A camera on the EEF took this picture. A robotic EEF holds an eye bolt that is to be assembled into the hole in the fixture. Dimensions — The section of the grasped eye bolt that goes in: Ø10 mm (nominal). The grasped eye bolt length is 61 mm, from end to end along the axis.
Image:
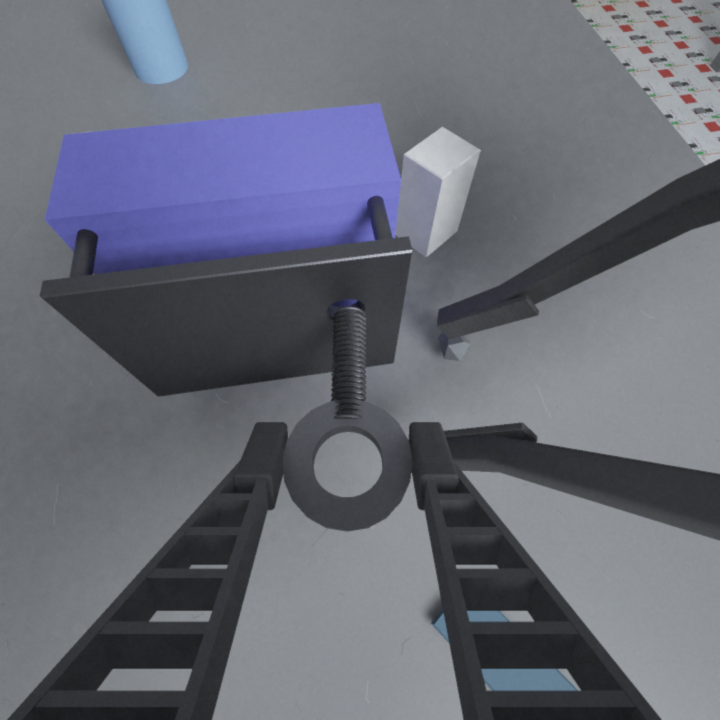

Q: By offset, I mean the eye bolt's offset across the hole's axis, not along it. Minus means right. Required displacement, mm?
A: 1.0 mm
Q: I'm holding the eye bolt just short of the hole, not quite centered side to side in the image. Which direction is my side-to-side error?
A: Rightward.
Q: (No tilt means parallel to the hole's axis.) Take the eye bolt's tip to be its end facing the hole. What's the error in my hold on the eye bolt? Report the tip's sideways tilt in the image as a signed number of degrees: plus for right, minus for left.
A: 9°
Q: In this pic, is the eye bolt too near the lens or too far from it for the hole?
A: Too far
